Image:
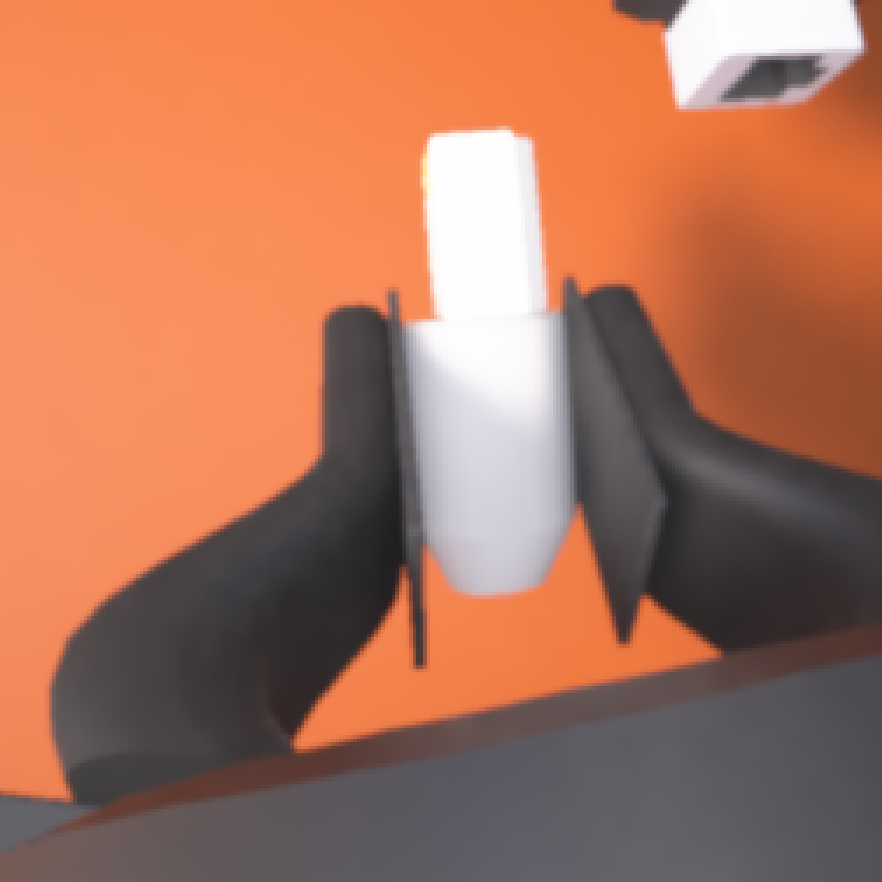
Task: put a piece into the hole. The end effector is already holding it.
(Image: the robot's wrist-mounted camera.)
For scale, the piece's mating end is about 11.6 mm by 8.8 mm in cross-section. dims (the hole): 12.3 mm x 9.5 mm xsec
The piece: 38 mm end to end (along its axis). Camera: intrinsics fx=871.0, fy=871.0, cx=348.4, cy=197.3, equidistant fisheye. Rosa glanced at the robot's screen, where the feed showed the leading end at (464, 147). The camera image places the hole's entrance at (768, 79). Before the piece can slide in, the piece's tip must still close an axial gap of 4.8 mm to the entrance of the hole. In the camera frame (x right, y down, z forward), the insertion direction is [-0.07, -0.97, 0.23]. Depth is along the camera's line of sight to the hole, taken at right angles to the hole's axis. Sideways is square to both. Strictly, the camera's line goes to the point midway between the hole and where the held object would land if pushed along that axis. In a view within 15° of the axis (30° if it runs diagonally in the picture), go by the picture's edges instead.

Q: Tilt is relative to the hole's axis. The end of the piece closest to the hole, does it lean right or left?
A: It leans right.
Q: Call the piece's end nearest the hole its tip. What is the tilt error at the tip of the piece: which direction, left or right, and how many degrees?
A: Right, 2°
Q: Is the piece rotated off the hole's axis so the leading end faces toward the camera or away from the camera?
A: toward
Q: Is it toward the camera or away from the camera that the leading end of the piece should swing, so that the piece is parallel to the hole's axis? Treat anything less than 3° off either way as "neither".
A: away
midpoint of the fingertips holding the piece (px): (480, 356)
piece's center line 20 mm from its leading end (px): (483, 374)
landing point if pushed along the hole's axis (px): (459, 96)
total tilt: 6°
